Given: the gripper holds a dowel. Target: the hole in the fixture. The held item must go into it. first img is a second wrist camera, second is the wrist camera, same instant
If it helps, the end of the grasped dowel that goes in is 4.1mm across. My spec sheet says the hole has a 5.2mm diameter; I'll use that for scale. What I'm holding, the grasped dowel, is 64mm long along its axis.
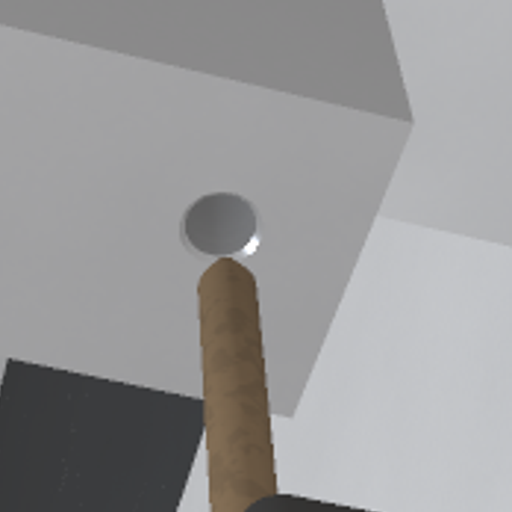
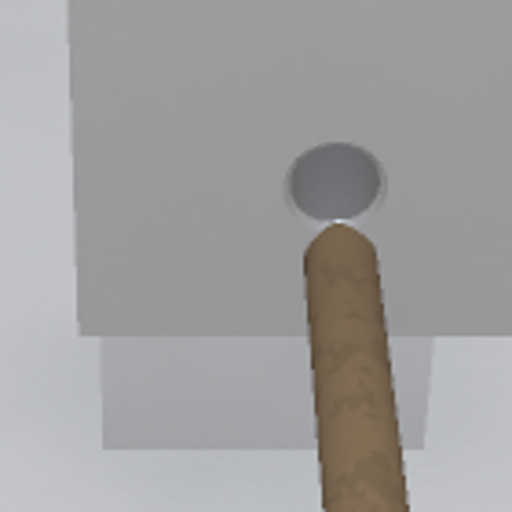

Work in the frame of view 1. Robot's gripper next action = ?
It's lined up and straight, so guide it straight in.
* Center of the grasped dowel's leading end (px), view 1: [225, 267]
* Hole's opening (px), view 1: [221, 228]
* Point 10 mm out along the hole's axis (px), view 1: [227, 307]
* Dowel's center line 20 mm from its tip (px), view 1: [239, 446]
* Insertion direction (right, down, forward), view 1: [0.02, -0.64, 0.77]
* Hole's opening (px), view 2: [335, 188]
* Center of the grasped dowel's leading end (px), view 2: [337, 236]
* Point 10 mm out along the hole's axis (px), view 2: [345, 284]
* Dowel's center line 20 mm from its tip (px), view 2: [360, 455]
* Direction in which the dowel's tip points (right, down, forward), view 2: [0.02, -0.64, 0.77]
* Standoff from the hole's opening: 4.9 mm
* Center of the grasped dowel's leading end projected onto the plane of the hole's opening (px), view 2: [332, 190]
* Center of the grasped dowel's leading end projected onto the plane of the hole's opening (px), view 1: [222, 230]
